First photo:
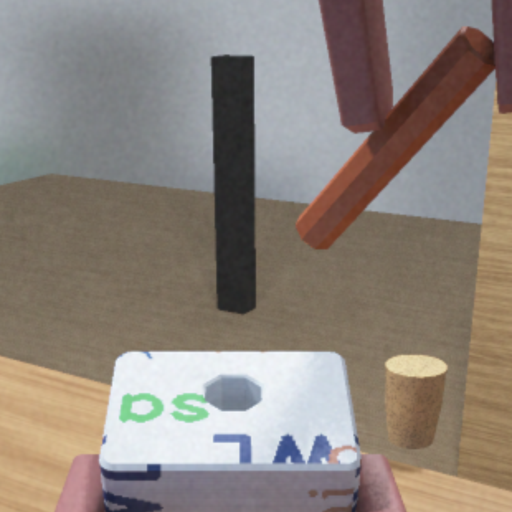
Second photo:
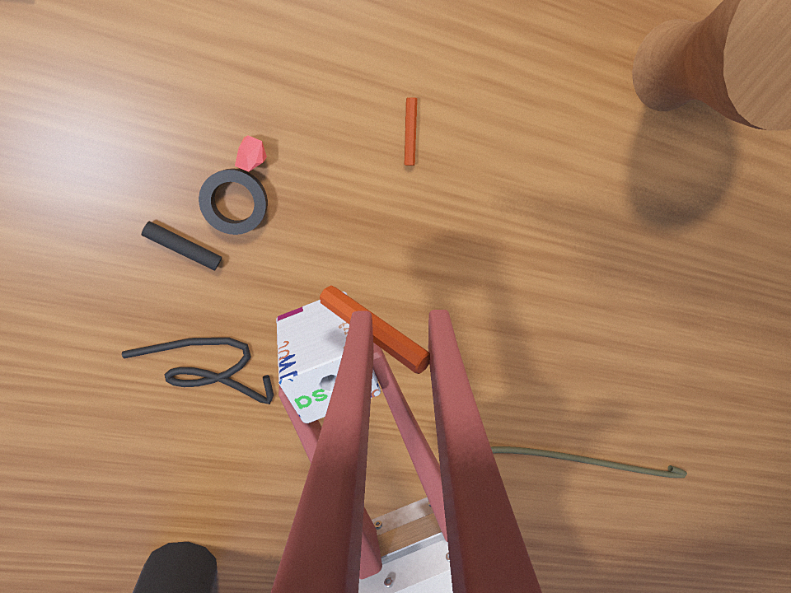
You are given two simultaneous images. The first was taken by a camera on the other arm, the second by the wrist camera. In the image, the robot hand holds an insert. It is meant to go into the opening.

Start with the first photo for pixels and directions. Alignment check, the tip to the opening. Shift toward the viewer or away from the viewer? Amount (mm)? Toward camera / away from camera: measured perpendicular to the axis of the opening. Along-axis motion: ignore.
toward, 42.6 mm

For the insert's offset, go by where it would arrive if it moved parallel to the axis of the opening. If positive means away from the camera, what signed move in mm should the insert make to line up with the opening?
-42.6 mm

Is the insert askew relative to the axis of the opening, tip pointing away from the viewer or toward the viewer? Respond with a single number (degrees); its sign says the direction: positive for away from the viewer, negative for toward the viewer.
17

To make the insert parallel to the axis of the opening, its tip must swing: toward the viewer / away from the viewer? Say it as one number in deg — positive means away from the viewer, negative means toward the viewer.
-17

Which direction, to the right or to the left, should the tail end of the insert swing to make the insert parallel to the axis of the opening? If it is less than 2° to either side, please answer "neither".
left

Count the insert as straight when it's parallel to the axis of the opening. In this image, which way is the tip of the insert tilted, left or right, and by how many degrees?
Left, 30 degrees

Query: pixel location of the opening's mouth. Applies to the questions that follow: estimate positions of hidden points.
(233, 391)

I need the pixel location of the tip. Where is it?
(312, 234)

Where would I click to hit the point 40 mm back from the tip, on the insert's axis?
(463, 64)

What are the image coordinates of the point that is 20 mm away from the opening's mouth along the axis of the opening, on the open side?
(233, 269)

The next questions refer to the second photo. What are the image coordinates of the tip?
(327, 294)

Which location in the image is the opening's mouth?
(330, 383)

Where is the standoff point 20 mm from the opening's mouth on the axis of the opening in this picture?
(337, 420)

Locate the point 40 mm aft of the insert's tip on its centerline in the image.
(414, 357)

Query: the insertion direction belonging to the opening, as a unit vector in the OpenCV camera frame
[-0.23, -0.51, 0.82]

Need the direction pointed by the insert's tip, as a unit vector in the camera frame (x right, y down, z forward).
[-0.73, -0.47, 0.50]

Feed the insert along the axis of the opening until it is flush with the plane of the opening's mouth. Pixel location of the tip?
(325, 288)

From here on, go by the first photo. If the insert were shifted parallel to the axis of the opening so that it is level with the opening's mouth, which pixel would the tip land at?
(310, 253)
